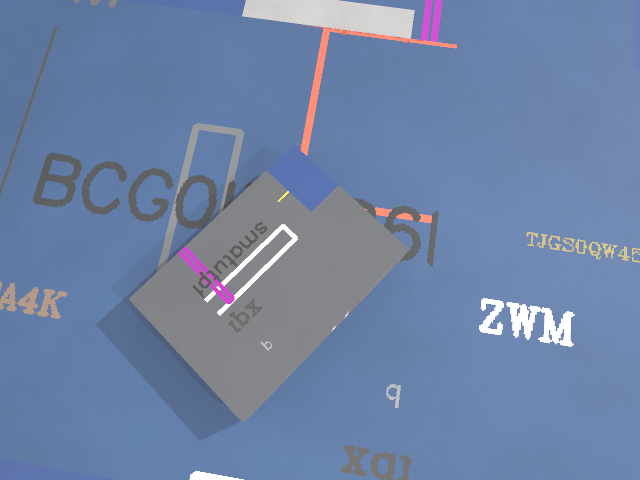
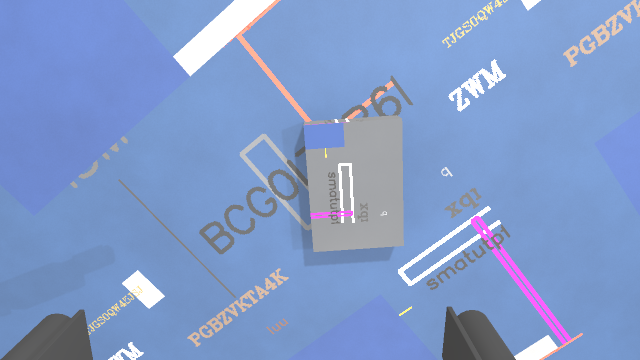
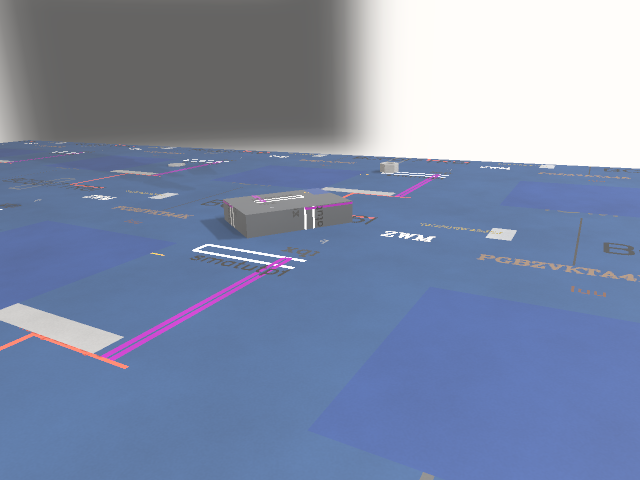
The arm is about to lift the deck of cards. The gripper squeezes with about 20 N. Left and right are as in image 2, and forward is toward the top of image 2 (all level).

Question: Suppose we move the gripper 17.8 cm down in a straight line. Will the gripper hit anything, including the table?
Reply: Yes
